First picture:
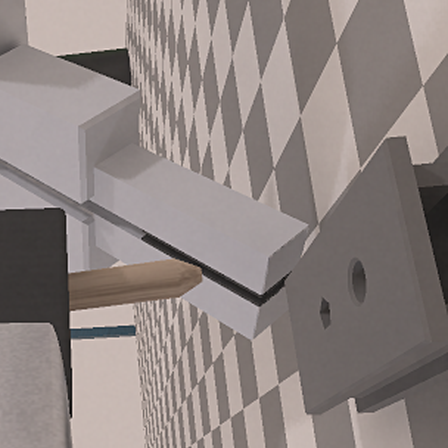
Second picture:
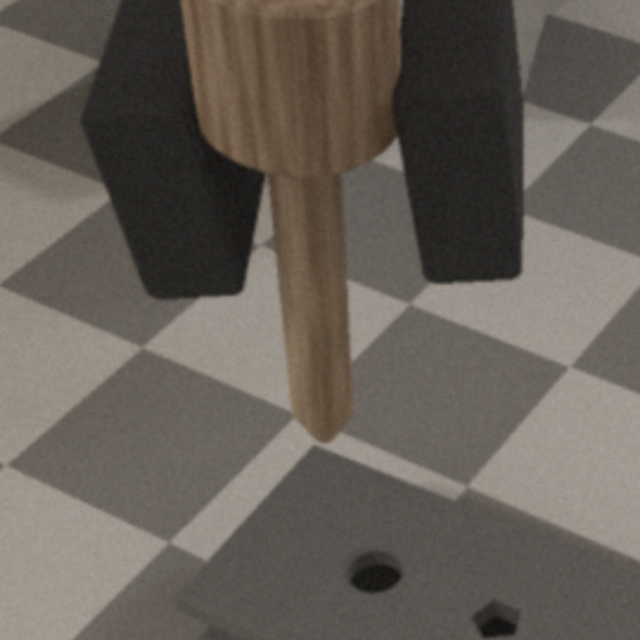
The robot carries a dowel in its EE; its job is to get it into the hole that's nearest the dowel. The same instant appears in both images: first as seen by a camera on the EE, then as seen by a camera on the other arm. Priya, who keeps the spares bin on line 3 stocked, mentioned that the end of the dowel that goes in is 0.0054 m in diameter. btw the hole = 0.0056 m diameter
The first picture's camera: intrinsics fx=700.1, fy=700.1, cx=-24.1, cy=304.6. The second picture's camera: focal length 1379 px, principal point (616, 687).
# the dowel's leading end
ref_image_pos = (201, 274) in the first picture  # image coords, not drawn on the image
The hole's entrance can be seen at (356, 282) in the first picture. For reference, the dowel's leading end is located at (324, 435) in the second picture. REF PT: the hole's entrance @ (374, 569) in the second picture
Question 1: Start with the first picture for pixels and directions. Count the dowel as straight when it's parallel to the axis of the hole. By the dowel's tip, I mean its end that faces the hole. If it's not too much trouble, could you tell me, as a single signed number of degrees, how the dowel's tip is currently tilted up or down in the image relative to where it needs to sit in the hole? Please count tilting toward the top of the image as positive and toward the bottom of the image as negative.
+3.6°

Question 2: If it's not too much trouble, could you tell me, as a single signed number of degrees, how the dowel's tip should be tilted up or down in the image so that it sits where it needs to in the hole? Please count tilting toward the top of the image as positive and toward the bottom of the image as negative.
-3.6°

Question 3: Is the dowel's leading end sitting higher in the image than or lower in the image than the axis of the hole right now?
Higher

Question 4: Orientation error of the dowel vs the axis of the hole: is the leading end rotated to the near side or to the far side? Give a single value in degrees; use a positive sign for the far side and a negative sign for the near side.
-3.6

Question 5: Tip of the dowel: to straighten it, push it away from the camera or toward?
Away
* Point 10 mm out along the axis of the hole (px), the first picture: (276, 287)
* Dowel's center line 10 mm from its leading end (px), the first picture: (126, 284)
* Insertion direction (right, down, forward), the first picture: [0.98, -0.07, -0.16]
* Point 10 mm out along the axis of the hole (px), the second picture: (362, 499)
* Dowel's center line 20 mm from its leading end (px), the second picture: (310, 246)
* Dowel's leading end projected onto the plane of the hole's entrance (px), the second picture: (353, 579)
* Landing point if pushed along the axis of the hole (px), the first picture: (356, 263)
